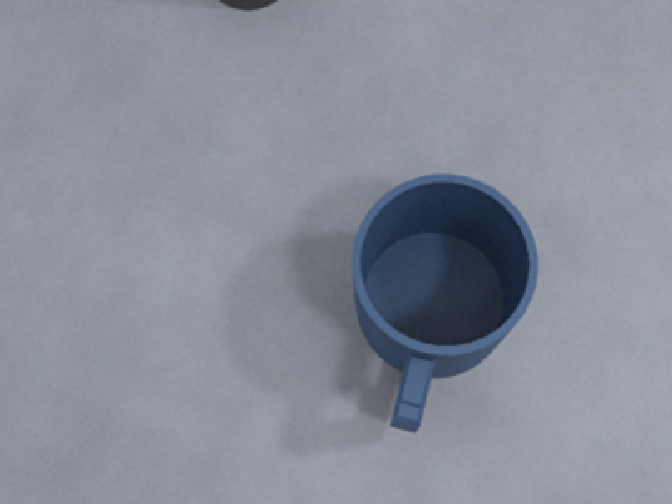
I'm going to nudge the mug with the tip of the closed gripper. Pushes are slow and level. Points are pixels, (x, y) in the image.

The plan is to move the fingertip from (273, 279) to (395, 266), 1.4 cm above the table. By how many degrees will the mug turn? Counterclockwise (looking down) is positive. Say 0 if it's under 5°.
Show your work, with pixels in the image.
In the image, it goes mostly right.
The center of mass is at (434, 299). Projected to the push's height, it's at (431, 308).
The push's line passes above the center of mass.
Pushing right, above the center of mass, turns it clockwise.
Answer: -20
